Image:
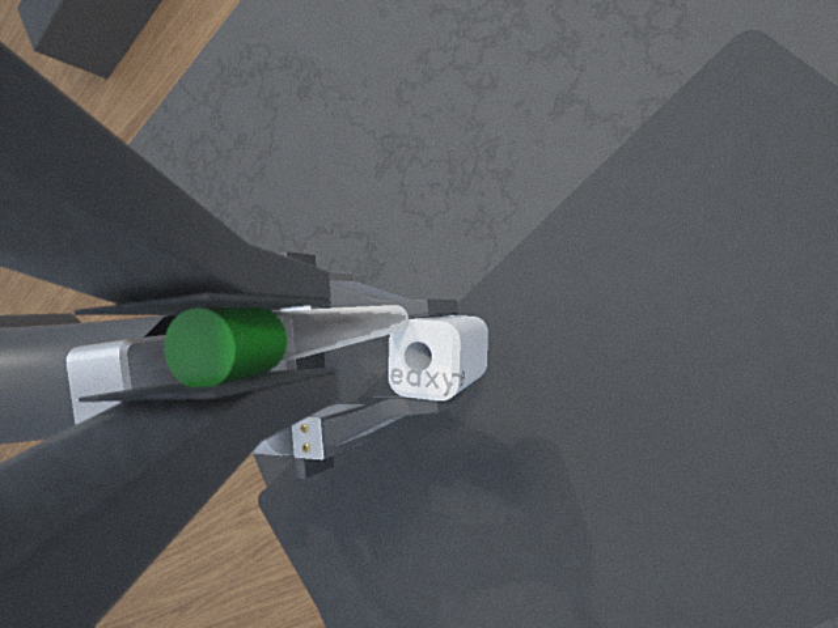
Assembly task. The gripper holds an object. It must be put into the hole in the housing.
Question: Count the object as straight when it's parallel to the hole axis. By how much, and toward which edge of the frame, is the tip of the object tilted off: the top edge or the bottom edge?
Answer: 1.5° toward the top edge

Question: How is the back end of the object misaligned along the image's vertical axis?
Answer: Tilted down

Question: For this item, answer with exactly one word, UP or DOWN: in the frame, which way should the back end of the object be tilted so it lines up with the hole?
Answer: UP

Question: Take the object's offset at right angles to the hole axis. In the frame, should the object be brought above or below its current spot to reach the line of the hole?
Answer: Below

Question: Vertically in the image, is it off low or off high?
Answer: High

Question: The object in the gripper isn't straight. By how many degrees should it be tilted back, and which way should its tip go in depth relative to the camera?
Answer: 6.8°, tip toward the camera

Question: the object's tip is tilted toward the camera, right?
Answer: no

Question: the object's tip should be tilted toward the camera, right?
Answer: yes

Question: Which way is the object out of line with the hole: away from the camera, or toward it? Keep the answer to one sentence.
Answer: It is out of line away from the camera.

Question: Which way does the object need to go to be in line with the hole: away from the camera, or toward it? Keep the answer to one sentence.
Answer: It needs to go toward the camera.
